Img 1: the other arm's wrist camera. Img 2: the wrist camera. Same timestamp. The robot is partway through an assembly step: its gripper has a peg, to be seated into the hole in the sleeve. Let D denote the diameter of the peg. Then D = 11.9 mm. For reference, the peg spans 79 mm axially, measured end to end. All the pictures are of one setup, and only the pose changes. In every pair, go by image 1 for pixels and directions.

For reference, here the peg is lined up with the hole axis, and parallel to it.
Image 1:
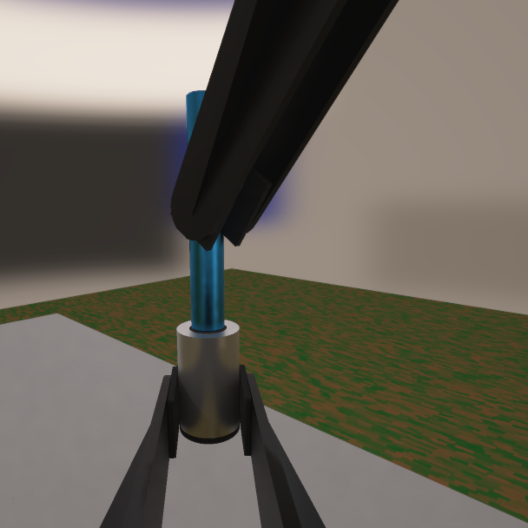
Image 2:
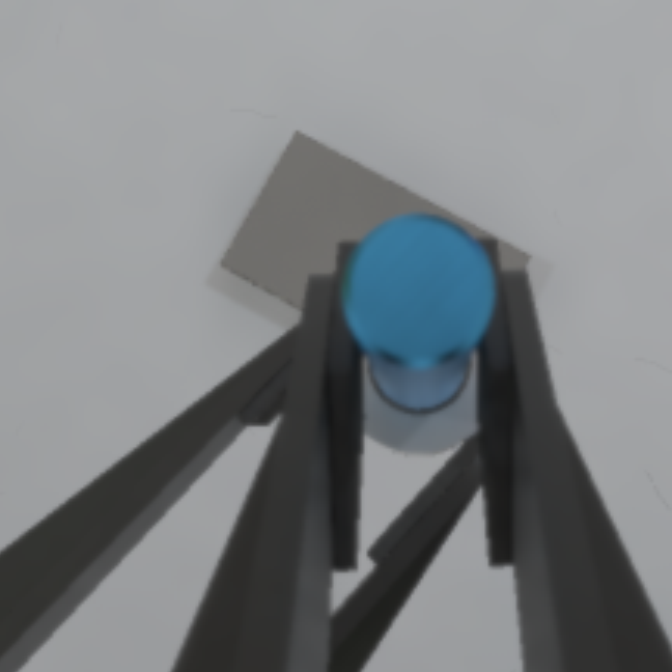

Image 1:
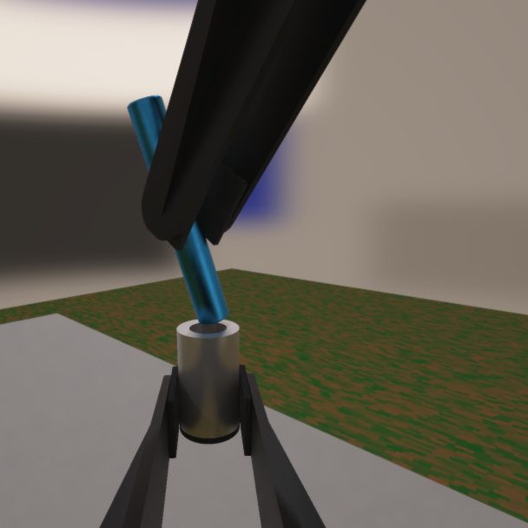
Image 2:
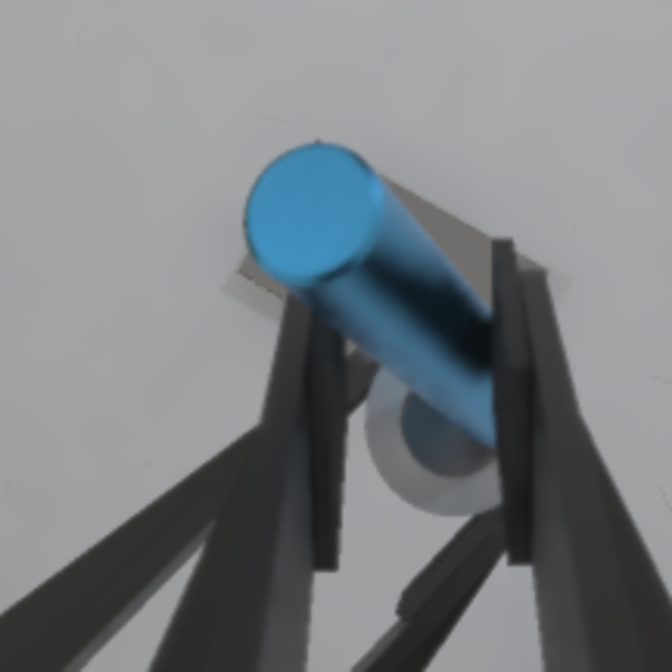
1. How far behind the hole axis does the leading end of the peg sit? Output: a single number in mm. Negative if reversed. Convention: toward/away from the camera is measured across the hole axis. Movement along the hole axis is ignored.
6

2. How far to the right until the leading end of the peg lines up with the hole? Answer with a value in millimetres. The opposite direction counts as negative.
-2

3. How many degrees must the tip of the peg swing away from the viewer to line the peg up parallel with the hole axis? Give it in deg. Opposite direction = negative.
-4

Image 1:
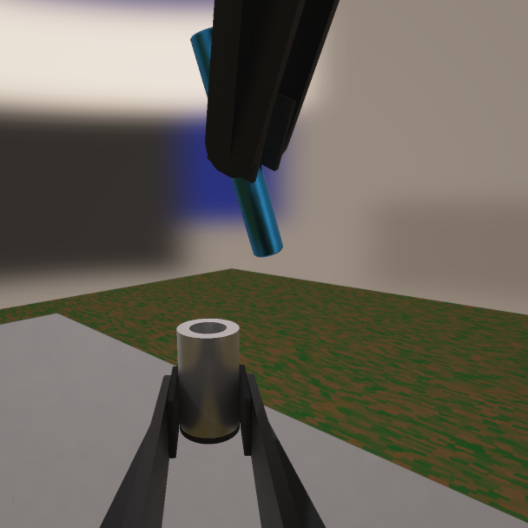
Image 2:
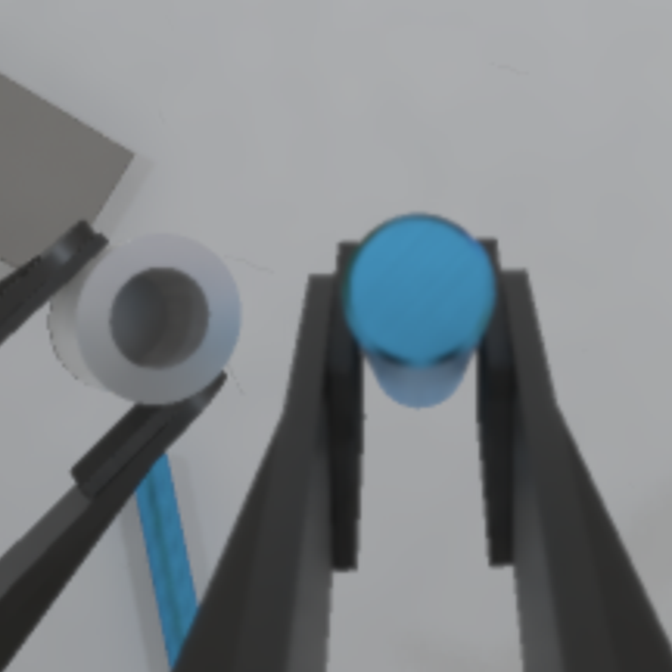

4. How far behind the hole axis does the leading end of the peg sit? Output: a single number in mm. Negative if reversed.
19

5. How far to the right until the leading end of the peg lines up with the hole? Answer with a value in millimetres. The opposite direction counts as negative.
-23

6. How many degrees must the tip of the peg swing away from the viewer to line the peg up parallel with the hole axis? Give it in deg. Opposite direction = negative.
-11

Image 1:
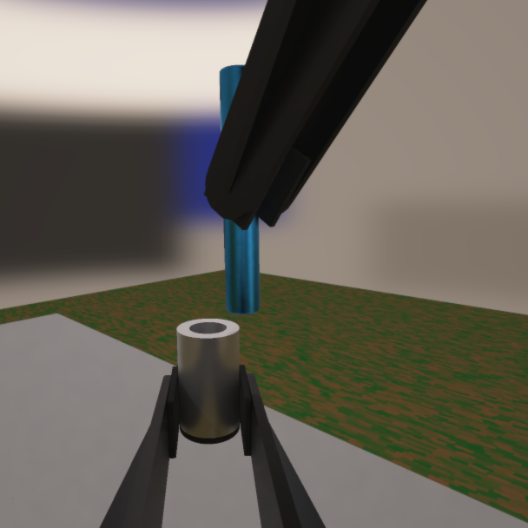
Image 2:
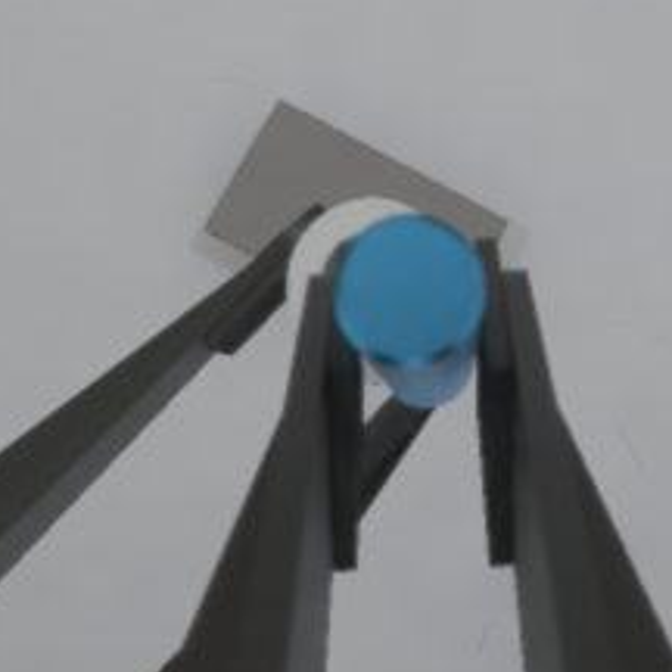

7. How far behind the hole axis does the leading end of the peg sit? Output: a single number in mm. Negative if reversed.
-2

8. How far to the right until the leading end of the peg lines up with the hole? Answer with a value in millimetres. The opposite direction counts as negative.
-12

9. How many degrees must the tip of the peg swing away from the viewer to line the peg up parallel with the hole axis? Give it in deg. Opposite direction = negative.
-1
